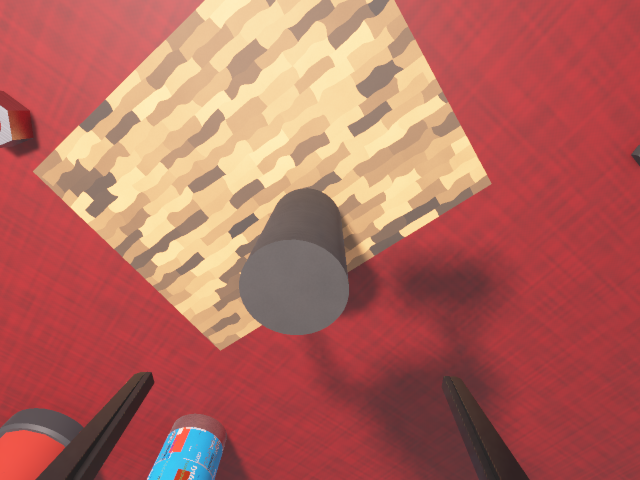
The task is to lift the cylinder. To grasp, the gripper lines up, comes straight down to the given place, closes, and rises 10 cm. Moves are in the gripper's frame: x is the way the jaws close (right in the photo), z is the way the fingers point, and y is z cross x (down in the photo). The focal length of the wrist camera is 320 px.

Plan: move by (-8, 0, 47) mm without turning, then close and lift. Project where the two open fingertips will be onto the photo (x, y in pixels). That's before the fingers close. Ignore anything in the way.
(188, 297) and (391, 299)

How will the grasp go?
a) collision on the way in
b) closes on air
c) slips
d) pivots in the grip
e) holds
b
